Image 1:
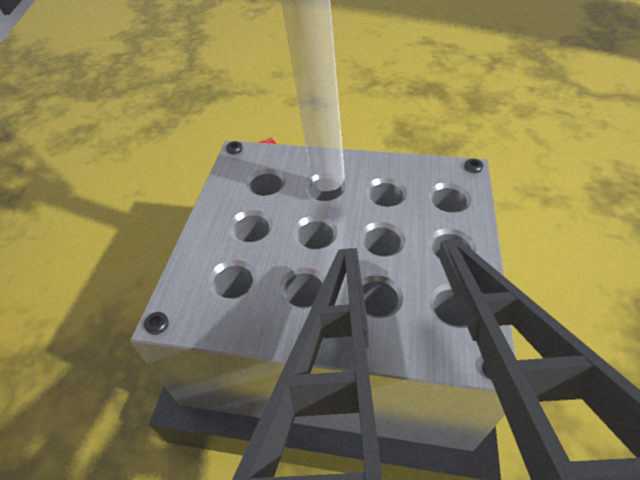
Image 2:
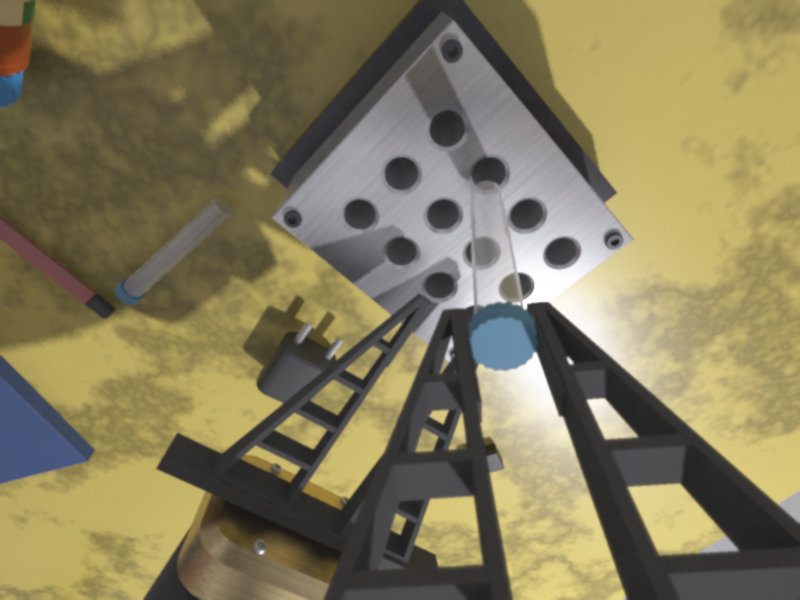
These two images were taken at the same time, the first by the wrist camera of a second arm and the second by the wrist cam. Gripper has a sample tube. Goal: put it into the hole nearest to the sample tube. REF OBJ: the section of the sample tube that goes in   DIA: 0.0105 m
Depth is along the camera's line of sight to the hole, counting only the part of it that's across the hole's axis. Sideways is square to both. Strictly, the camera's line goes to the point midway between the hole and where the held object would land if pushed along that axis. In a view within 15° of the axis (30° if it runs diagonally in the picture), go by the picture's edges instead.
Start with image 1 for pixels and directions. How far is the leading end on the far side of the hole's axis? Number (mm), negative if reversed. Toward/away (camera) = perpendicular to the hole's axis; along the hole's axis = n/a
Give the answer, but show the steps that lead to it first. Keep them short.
Image 1: leading end at (328,179), hole at (324,186)
Image 2: leading end at (485,195), hole at (489,175)
Let g be the gap along the axis, d the offset away from image 1's camera, and s the offset to the right in image 1
s ≈ 1.1 mm
In image 1 it looks 2.2 mm out along the axis: 0.73 g + 0.68 d = 2.2
In image 2 it looks -3.6 mm across the axis (right is positive): 0.9 d + 0.44 s = -3.6
Solving: g = 7.2 mm, d = -4.5 mm
Answer: -4.5
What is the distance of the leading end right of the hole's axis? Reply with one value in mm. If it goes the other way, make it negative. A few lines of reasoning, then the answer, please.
Leading end at (328,179), hole at (324,186)
Gap along the axis ≈ 7.2 mm
Pushed straight in, it lands at (328,196)
Its miss has a component of 3.4 px right
Scale that way ≈ 2.99 px/mm
Offset = 3.4 / 2.99 = 1.1 mm
Answer: 1.1
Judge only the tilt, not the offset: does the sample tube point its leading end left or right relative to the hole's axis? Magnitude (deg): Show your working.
Leading end at (328,179)
50 mm back along its center line: (308,25)
If it were straight, that would be at (325,17)
The difference has a component of 16.8 px left
At about 4.37 px/mm, that's 16.8 / 4.37 = 3.8 mm
Its rear end leans asin(3.8 / 50) = 4° that way, so its leading end points right
Answer: Right, 4 deg
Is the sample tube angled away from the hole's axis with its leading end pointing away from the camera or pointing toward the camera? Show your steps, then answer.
If it were straight, the sample tube would be seen about 48° from end-on
It's seen about 45° from end-on
Its rear end leans 48 - 45 = 3° toward the camera, so its leading end points away from the camera
Answer: Away
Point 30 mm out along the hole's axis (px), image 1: (322,109)
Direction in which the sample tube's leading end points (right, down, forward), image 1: [0.11, 0.59, 0.80]
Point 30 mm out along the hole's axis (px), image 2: (505,210)
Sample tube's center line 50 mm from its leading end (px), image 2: (494,271)
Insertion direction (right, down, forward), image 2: [0.00, -0.54, 0.84]
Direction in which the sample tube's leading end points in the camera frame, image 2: [0.10, -0.54, 0.83]
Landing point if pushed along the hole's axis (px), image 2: (482,187)
